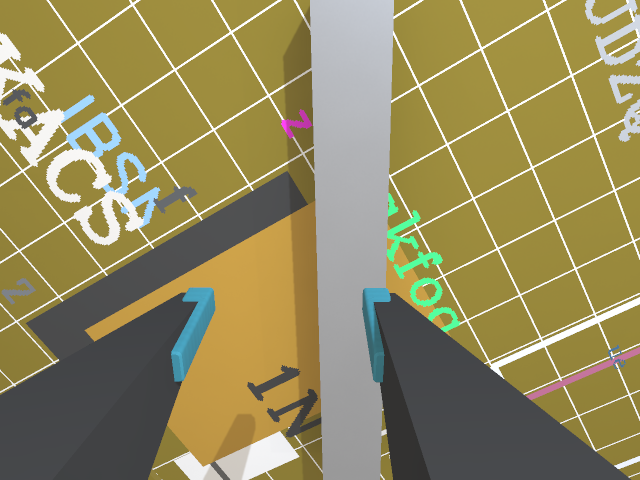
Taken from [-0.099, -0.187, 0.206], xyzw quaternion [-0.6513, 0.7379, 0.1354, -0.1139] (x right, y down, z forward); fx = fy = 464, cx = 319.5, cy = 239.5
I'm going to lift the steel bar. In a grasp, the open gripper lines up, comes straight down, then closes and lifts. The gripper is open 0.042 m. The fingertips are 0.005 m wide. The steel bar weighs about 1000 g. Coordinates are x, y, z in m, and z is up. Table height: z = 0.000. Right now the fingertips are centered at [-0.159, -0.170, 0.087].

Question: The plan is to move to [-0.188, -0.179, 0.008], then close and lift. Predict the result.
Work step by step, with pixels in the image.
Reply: Open fingertips: [285, 270] and [375, 270]
Their height above the table: 0.008 m
Way in: a finger hits the steel bar at [379, 287].
Answer: A finger hits the steel bar on the way in.

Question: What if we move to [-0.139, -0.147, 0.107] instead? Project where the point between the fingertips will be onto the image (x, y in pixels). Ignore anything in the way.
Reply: [173, 270]

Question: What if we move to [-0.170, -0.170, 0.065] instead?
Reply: [298, 296]
